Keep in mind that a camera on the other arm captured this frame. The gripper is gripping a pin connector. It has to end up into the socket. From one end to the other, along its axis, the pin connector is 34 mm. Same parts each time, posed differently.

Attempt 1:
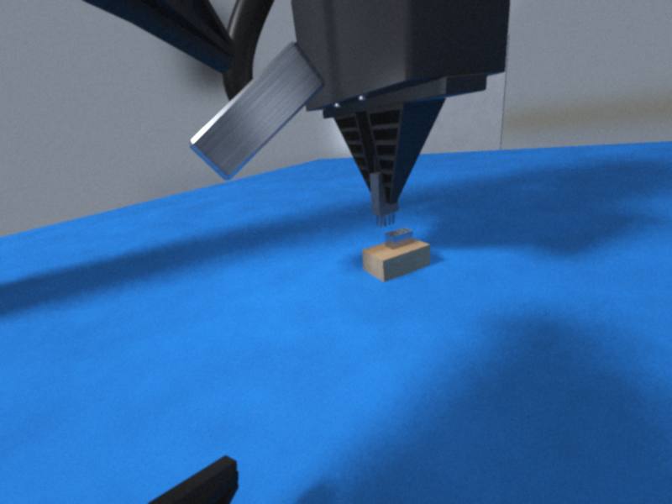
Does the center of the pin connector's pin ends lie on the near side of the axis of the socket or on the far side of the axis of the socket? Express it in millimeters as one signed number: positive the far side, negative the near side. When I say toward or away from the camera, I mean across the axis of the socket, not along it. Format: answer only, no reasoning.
12.2
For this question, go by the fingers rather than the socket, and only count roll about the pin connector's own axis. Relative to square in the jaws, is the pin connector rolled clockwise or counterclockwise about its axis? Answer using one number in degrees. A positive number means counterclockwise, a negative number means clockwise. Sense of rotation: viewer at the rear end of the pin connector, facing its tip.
8.9
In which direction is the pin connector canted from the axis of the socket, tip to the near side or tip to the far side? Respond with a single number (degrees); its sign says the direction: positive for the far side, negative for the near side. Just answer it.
1.6
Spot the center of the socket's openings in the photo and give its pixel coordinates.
(398, 232)

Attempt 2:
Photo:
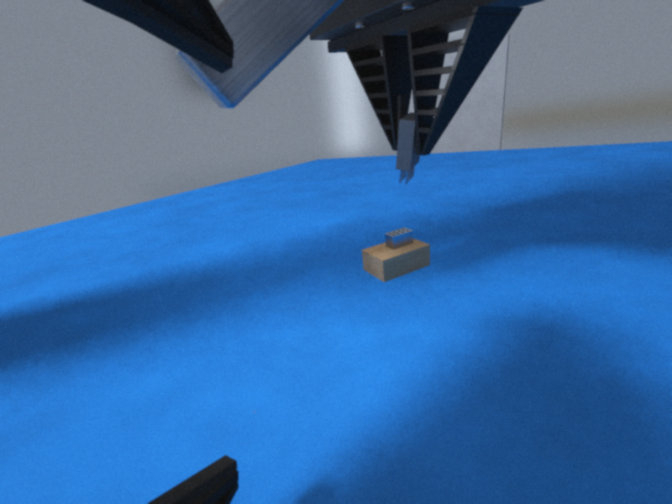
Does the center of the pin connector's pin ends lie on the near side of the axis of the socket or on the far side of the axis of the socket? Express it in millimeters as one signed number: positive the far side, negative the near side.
-1.0
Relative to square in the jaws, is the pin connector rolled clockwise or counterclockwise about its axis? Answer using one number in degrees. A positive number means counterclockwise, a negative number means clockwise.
30.6
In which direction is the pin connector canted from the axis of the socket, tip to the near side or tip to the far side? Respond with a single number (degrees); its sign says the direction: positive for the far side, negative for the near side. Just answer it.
14.1
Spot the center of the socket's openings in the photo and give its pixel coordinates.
(398, 232)

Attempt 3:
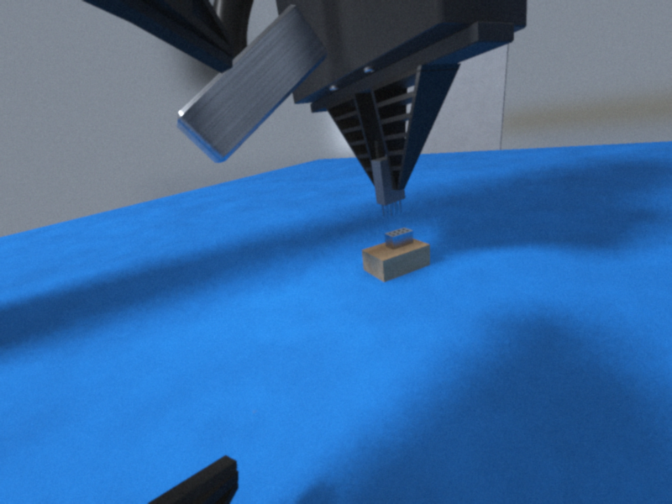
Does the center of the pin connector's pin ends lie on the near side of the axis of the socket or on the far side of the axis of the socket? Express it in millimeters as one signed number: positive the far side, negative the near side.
2.2
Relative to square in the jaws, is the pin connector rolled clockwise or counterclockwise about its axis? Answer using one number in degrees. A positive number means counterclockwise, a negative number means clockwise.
-0.3
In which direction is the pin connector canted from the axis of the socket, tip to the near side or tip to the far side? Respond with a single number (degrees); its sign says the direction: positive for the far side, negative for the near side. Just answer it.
3.2
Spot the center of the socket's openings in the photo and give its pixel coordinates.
(398, 232)
